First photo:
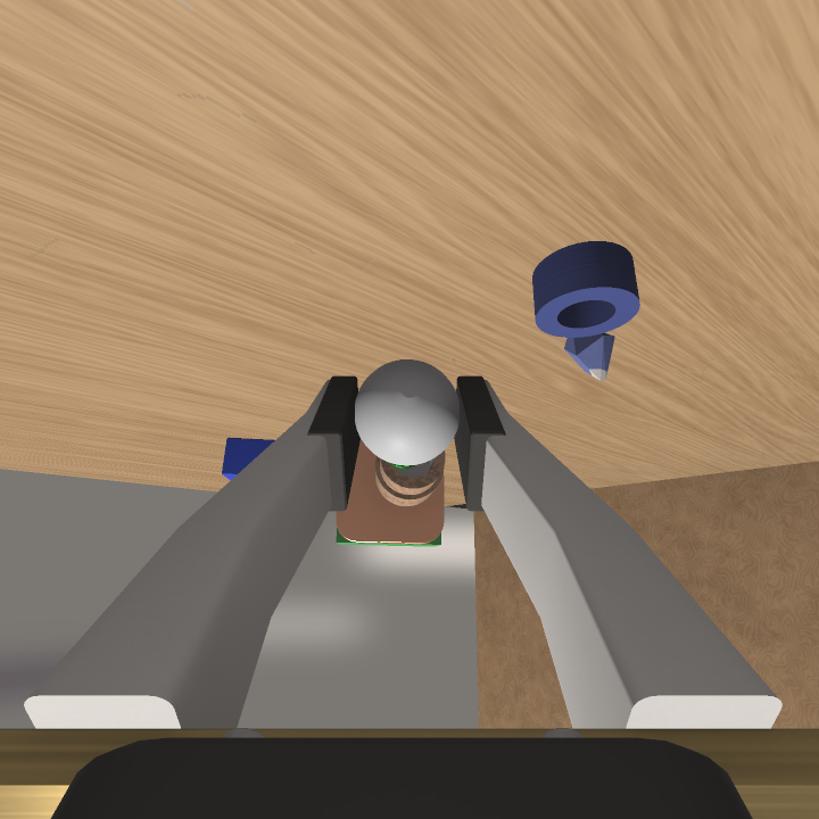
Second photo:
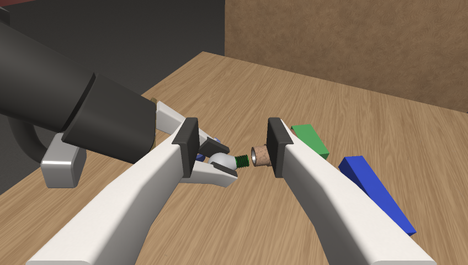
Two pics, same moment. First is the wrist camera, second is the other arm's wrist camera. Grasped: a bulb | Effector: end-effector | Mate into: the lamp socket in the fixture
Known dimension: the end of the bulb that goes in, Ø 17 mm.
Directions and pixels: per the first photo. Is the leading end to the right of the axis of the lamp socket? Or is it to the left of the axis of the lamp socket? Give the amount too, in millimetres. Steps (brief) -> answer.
Leading end at (403, 448), lamp socket at (412, 455)
Gap along the axis ≈ 8.9 mm
Pushed straight in, it lands at (402, 453)
Its miss has a component of 10.9 px to the left
Scale that way ≈ 2.43 px/mm
Offset = 10.9 / 2.43 = 4.5 mm
So: Left, 4.5 mm
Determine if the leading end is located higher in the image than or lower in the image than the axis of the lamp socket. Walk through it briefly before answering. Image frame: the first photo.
Leading end at (403, 448), lamp socket at (412, 455)
Gap along the axis ≈ 8.9 mm
Pushed straight in, it lands at (402, 453)
Its miss has a component of 2.0 px toward the top of the picture
Scale that way ≈ 2.38 px/mm
Offset = 2.0 / 2.38 = 0.8 mm
So: Higher
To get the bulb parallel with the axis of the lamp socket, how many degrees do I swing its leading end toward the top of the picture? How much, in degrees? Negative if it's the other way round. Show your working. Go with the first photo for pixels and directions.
Leading end at (403, 448)
50 mm back along its center line: (409, 395)
If it were straight, that would be at (413, 408)
The difference has a component of 12.2 px toward the top of the picture
At about 3.22 px/mm, that's 12.2 / 3.22 = 3.8 mm
Its tail end leans asin(3.8 / 50) = 4° that way, so its leading end points toward the bottom of the picture
So: 4
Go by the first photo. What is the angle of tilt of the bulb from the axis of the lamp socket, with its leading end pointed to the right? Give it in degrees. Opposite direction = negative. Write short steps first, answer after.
Leading end at (403, 448)
50 mm back along its center line: (409, 395)
If it were straight, that would be at (413, 408)
The difference has a component of 4.0 px to the left
At about 3.41 px/mm, that's 4.0 / 3.41 = 1.2 mm
Its tail end leans asin(1.2 / 50) = 1° that way, so its leading end points to the right
So: 1
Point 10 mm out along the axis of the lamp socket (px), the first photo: (414, 450)
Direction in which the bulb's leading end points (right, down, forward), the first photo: [-0.05, 0.39, 0.92]
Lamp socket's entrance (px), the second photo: (253, 156)
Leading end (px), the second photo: (247, 160)
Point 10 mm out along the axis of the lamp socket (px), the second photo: (246, 157)
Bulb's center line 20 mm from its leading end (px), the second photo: (233, 163)
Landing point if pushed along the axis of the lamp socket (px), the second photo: (254, 159)
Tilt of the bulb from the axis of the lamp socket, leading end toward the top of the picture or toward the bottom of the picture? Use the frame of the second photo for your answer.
Up
